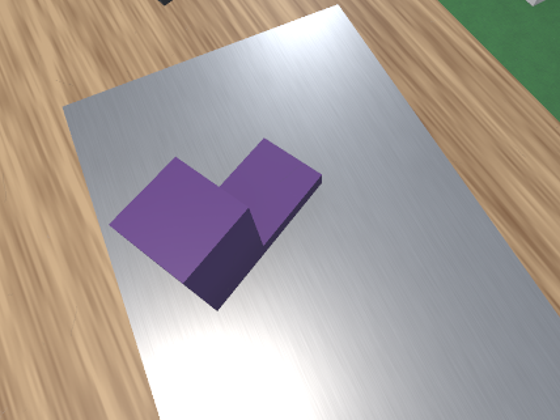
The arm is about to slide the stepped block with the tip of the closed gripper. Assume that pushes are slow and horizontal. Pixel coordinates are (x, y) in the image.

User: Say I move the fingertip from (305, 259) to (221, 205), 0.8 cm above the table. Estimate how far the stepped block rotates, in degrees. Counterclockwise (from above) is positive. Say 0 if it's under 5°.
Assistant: 45
